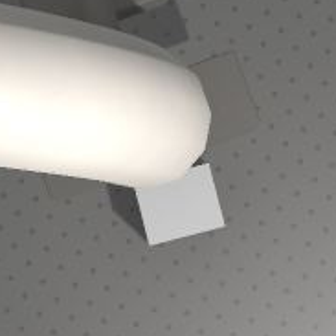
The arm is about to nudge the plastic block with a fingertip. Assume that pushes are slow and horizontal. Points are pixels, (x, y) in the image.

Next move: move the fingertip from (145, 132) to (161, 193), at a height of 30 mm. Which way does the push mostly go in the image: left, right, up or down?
down

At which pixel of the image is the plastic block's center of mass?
(179, 205)

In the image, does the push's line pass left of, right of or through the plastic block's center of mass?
Left of it

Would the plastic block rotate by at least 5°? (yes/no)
yes
